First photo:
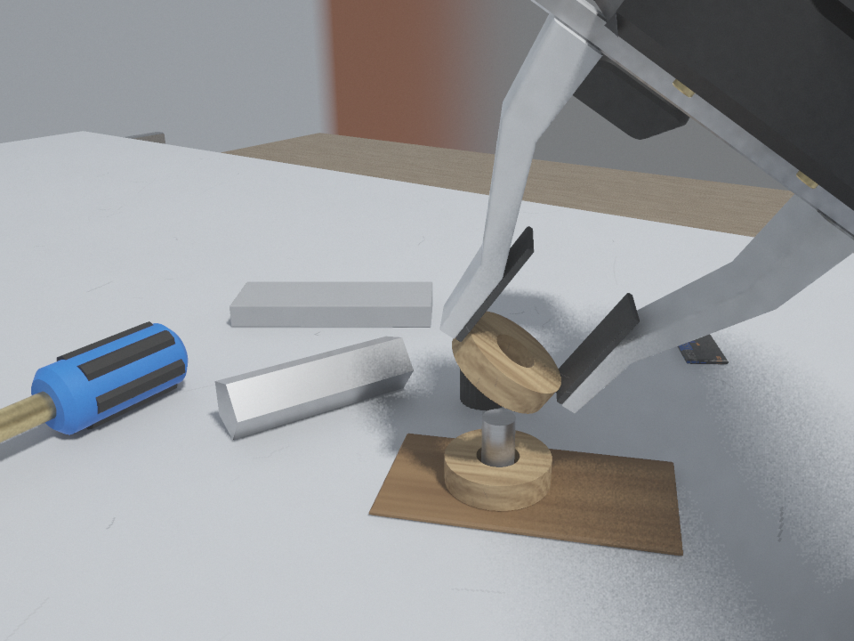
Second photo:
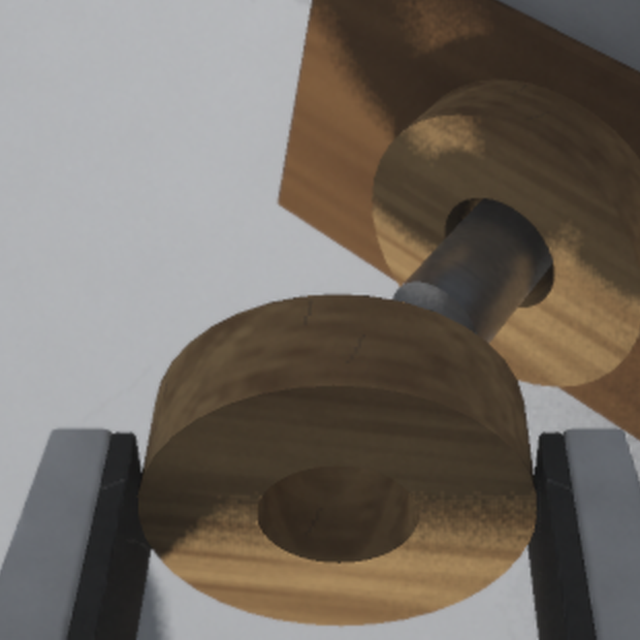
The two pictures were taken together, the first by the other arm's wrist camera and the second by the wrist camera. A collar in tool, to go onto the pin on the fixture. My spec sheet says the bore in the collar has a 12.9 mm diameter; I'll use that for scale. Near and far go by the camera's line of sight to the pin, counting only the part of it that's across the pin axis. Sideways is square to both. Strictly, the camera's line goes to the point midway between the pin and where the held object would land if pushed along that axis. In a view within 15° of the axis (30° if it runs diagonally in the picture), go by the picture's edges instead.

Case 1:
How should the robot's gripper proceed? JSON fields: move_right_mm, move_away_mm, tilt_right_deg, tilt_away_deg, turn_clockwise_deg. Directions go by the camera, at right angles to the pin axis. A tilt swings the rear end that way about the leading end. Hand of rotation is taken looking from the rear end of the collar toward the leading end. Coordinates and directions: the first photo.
{"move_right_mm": 0.7, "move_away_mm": -0.5, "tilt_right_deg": -34, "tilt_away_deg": 7, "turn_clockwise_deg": 0}
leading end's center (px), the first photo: (497, 371)
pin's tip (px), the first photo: (498, 417)
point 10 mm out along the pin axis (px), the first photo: (499, 386)
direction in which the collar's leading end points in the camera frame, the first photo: [-0.54, 0.71, 0.45]
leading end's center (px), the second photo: (340, 419)
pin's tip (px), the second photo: (434, 327)
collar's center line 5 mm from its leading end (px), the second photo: (338, 473)
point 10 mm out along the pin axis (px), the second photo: (375, 394)
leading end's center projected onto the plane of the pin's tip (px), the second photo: (427, 319)
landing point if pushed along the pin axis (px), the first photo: (496, 416)
